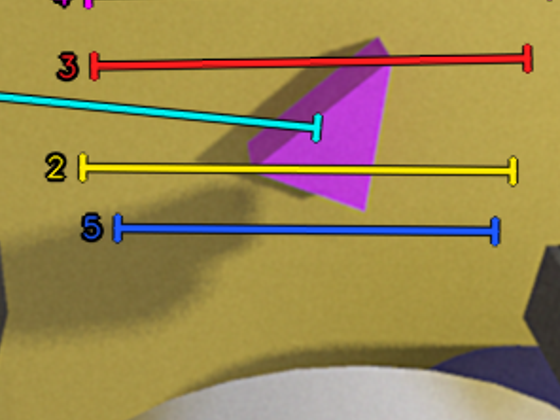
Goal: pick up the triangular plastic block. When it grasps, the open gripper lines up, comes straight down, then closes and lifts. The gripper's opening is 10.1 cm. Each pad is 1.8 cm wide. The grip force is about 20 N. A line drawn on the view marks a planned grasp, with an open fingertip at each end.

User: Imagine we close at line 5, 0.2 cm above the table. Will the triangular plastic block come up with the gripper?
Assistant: No
